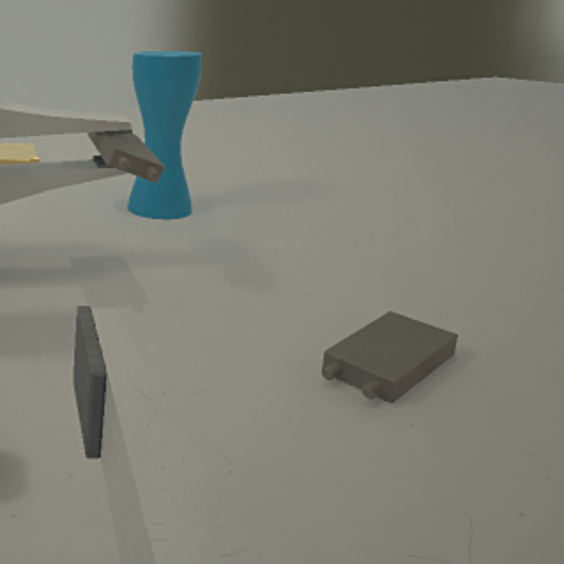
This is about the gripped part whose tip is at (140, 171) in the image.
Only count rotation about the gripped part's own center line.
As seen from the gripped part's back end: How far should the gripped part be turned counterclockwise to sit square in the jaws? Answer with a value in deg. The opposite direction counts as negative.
-24
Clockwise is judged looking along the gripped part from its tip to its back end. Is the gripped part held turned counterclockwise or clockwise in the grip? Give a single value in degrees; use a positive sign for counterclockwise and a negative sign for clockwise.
-24
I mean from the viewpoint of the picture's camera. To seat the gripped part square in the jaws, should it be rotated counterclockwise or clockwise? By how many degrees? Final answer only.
Counterclockwise, 24°
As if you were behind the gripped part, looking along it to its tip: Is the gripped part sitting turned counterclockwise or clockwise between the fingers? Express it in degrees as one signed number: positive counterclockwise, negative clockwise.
24
